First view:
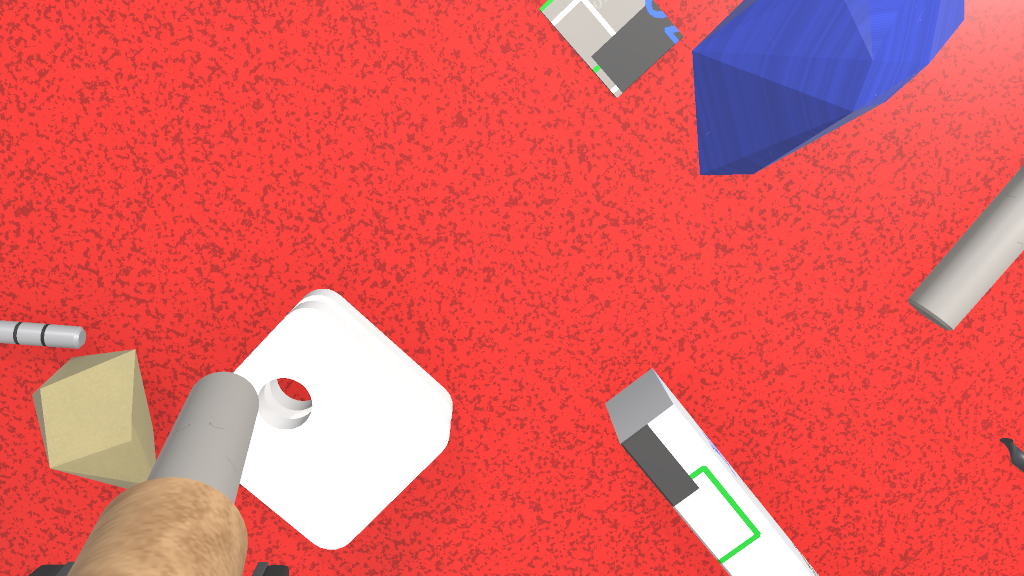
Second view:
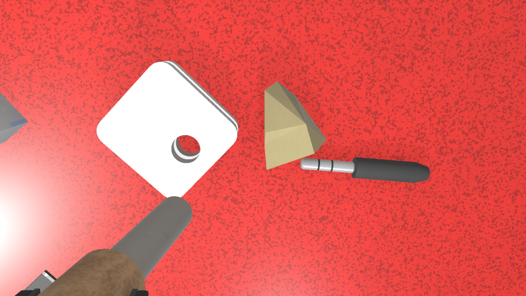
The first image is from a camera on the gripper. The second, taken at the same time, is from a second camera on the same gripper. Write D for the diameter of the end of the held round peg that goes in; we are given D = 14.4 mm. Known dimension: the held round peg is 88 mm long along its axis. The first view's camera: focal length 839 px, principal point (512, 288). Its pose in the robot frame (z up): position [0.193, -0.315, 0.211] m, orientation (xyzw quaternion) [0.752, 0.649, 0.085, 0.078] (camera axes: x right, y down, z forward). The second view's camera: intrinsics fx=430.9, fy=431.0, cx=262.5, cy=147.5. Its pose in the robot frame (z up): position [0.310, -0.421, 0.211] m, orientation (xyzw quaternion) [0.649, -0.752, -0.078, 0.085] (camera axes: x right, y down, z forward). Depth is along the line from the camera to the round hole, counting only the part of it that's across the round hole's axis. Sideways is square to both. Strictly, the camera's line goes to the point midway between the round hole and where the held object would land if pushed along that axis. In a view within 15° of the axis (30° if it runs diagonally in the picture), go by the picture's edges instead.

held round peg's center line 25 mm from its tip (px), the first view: (205, 452)
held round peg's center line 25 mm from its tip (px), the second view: (153, 236)
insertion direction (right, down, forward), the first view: [-0.03, -0.23, 0.97]
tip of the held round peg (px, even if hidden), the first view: (224, 402)
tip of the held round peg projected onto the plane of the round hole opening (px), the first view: (274, 343)
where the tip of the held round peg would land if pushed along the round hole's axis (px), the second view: (190, 181)
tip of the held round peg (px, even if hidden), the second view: (176, 212)
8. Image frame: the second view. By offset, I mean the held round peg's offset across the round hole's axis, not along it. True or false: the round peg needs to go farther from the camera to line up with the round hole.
False
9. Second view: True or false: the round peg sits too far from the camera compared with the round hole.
True
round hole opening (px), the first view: (284, 404)
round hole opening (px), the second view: (185, 149)
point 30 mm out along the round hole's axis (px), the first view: (253, 450)
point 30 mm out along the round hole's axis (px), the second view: (175, 165)
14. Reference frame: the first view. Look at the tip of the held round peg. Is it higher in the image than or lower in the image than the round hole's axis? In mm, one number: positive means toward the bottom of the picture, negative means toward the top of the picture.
-16.8
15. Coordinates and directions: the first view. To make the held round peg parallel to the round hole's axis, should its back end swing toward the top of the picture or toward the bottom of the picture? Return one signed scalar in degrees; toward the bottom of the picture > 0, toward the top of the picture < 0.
-1
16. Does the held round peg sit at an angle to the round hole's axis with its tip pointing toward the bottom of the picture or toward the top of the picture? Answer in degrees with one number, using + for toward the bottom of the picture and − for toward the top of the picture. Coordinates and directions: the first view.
-1
